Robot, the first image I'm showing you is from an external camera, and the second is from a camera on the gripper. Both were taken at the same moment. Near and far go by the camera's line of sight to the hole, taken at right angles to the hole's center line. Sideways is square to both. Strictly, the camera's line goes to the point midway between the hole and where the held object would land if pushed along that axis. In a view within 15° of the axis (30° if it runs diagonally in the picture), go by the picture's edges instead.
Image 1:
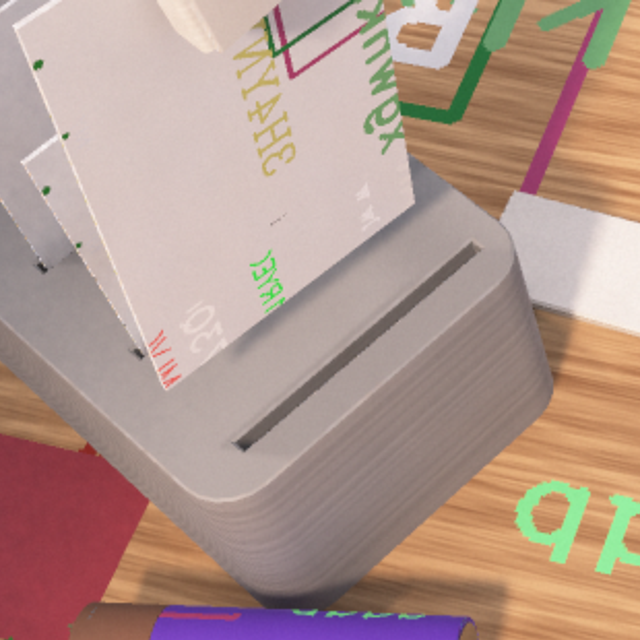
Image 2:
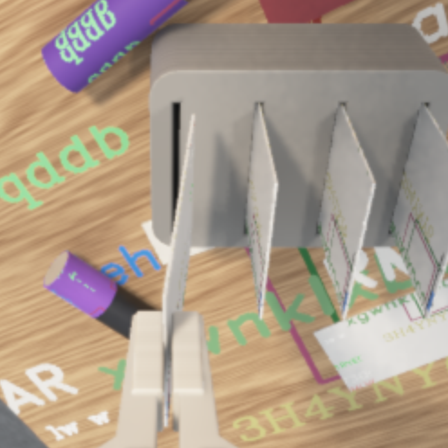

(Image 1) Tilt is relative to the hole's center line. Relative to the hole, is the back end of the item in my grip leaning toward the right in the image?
Yes
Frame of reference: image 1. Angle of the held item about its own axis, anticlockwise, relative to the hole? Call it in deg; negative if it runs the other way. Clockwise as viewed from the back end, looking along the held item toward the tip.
0
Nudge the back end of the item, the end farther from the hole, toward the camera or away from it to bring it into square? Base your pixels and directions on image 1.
Away from it
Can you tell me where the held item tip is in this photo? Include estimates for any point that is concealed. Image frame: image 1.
[293, 293]
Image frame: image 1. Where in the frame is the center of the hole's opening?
[360, 341]
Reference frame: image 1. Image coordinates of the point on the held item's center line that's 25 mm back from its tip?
[268, 203]
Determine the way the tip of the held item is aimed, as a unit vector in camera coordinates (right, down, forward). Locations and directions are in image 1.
[-0.06, 0.47, 0.88]
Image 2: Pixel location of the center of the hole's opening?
[176, 173]
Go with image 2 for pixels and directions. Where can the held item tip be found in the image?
[191, 182]
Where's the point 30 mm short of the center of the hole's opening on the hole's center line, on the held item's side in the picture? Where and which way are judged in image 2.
[176, 218]
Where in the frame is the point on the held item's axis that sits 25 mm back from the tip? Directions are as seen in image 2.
[185, 227]
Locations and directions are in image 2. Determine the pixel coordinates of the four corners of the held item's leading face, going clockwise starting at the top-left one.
[192, 117], [194, 118], [191, 239], [189, 239]
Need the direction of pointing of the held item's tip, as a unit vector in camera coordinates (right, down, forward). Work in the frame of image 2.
[0.11, -0.71, 0.70]
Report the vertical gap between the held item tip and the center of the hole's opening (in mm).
15.5 mm
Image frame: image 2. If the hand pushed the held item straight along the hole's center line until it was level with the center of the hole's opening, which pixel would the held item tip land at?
[190, 160]
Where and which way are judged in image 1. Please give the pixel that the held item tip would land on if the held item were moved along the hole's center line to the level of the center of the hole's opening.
[317, 344]
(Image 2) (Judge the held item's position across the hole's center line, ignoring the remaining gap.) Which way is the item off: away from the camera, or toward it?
toward
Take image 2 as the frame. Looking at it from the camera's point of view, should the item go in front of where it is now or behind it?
behind
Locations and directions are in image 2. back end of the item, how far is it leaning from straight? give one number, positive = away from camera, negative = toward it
+4°
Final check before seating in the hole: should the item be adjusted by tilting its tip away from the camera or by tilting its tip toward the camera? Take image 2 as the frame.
It should be adjusted by tilting its tip 4° away from the camera.
